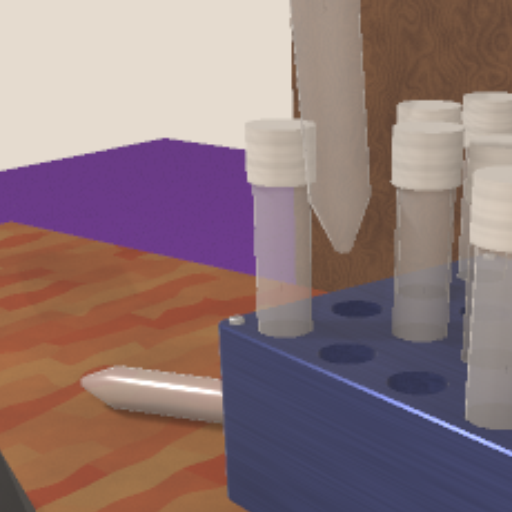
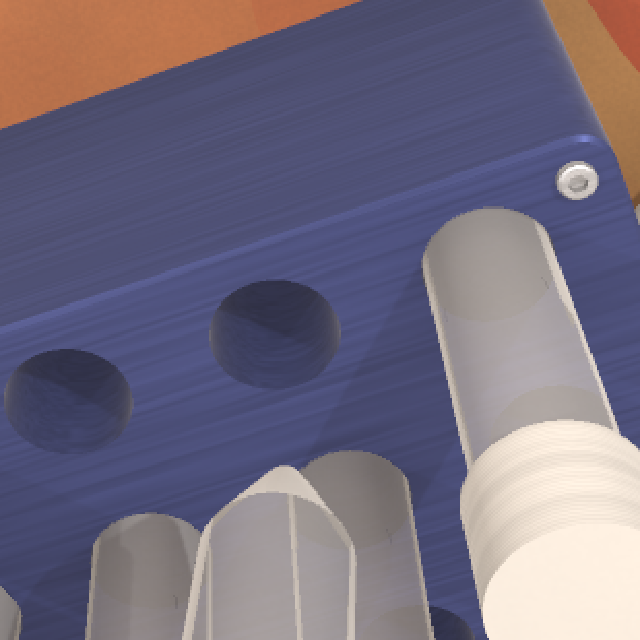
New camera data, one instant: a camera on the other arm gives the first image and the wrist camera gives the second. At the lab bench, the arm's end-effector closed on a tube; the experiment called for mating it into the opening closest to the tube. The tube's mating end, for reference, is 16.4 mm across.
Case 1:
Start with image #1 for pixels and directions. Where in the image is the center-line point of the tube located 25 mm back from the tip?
(336, 157)
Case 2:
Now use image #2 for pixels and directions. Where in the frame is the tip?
(285, 481)
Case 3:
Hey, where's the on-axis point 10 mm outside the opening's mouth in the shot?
(277, 382)
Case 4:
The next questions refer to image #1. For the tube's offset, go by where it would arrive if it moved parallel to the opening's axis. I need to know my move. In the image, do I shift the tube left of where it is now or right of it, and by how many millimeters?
Right of it, 1.2 mm
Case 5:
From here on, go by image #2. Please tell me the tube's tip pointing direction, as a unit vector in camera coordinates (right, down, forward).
[0.10, -0.29, 0.95]
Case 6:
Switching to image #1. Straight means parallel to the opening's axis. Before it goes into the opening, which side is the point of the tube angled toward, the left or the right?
It's angled toward the right.
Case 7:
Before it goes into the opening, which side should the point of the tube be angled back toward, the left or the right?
It should be angled back toward the left.
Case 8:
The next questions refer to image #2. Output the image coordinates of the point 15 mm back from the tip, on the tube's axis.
(276, 563)
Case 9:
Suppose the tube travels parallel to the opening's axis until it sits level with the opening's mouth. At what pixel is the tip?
(274, 327)
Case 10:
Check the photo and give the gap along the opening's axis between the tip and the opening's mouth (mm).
29.6
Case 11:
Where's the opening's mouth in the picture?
(274, 335)
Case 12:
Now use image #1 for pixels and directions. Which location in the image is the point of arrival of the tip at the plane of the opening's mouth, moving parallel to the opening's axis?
(343, 354)
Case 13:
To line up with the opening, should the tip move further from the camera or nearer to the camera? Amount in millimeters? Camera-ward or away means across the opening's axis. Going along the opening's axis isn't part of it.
0.4 mm further
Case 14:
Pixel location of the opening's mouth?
(347, 353)
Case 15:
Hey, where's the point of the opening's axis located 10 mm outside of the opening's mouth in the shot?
(347, 319)
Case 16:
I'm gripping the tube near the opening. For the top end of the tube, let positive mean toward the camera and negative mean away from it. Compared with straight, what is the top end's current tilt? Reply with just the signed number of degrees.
8
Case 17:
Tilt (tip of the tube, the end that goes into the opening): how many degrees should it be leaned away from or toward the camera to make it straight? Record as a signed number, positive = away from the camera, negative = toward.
-8°
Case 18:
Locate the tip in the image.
(343, 250)
